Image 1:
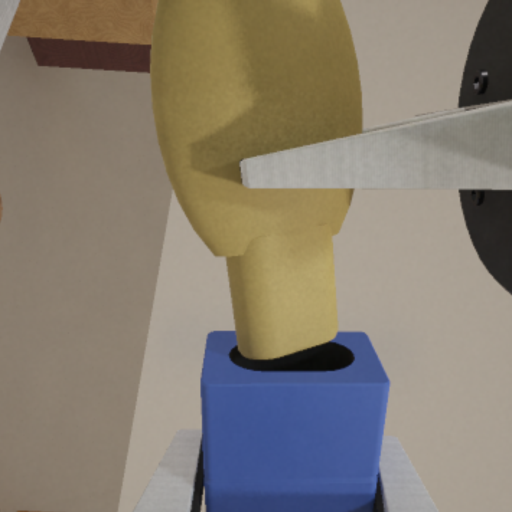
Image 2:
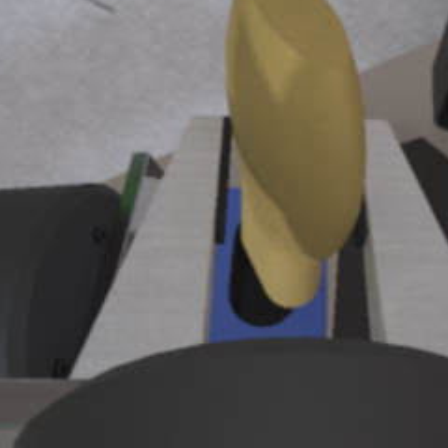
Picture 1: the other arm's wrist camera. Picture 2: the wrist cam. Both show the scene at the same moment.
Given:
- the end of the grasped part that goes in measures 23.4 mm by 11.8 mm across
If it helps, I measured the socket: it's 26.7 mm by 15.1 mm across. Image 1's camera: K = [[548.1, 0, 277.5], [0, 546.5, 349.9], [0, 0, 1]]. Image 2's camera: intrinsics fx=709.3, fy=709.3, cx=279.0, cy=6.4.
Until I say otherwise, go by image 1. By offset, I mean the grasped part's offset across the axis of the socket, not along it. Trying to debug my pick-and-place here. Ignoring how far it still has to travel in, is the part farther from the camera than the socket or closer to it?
Farther

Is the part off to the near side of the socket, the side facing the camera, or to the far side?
far

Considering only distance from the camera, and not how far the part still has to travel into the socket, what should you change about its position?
Move it closer to the camera

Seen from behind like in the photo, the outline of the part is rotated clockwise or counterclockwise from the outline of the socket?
counterclockwise

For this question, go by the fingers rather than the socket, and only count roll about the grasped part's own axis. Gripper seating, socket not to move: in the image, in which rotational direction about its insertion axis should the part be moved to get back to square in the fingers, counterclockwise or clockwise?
Clockwise

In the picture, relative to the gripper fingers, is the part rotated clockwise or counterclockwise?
It's rotated counterclockwise.

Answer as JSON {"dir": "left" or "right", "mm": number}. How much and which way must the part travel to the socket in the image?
{"dir": "right", "mm": 0.6}

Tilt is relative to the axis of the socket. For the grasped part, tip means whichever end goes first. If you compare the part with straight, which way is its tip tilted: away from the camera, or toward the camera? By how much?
Toward the camera, 4.8 degrees

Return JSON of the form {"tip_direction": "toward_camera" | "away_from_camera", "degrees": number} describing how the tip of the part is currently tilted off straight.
{"tip_direction": "toward_camera", "degrees": 4.8}

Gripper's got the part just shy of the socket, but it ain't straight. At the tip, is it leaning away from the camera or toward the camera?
Toward

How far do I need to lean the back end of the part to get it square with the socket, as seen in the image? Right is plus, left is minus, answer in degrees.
7.5°

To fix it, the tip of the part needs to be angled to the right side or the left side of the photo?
It needs to be angled to the left side.
